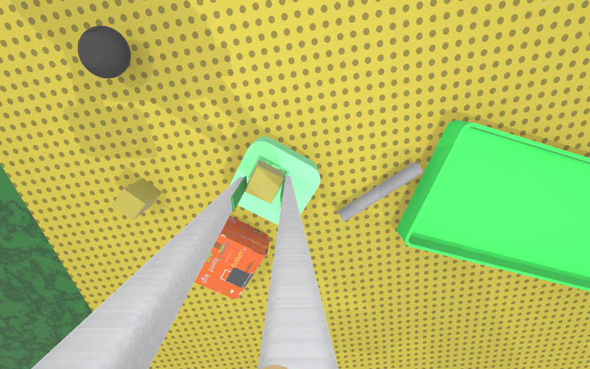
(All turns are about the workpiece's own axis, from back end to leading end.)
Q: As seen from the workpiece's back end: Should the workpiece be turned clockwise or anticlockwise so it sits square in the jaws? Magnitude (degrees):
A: anticlockwise, 29.4 deg
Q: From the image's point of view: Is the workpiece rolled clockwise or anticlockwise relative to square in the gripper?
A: clockwise
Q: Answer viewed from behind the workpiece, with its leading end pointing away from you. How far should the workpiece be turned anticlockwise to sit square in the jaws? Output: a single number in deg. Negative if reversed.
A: +29.4
